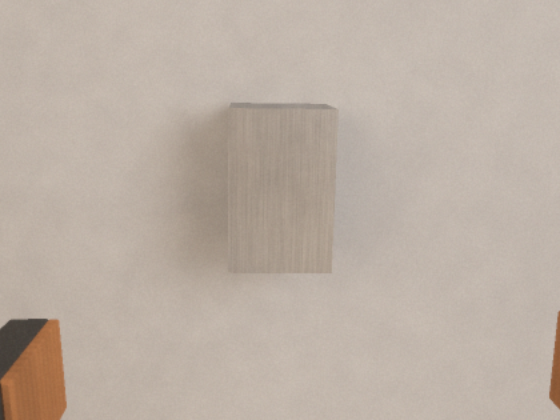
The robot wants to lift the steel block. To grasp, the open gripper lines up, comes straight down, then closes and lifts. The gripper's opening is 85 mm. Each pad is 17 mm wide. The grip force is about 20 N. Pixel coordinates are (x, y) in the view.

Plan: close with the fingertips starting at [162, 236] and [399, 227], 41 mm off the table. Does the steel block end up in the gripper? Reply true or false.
false
